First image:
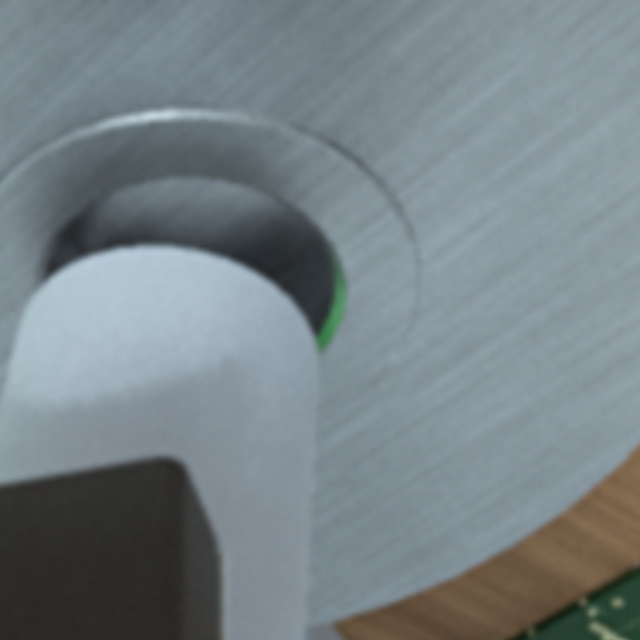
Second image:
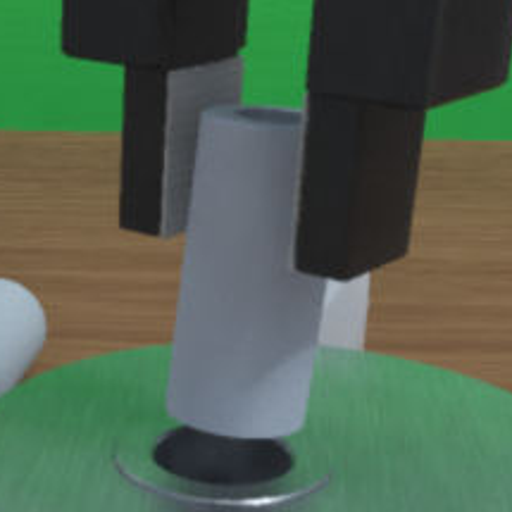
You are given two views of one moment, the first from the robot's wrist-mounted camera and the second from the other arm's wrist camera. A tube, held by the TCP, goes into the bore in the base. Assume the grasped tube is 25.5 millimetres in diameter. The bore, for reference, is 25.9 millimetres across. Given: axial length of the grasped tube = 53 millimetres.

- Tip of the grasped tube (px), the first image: (168, 359)
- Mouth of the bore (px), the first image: (190, 297)
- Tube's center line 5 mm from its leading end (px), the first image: (161, 403)
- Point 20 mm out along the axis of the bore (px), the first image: (187, 474)
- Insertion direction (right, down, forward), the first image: [-0.01, -0.66, 0.75]
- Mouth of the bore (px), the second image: (222, 452)
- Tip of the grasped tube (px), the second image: (234, 412)
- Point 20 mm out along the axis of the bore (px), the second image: (230, 351)
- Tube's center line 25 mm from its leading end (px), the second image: (253, 280)
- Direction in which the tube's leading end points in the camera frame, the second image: [-0.07, 0.90, 0.43]
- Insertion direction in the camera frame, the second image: [0.00, 0.88, 0.47]
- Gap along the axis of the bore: 7.8 mm
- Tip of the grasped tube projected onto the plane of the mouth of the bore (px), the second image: (231, 451)
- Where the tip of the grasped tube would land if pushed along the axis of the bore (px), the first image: (169, 294)
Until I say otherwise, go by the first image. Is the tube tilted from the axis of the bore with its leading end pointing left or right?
Right
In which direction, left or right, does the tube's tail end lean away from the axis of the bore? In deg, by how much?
5 degrees left
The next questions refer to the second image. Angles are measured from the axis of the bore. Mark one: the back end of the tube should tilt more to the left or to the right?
left
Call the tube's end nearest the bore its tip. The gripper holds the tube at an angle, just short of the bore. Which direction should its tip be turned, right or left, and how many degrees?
Right, 4 degrees
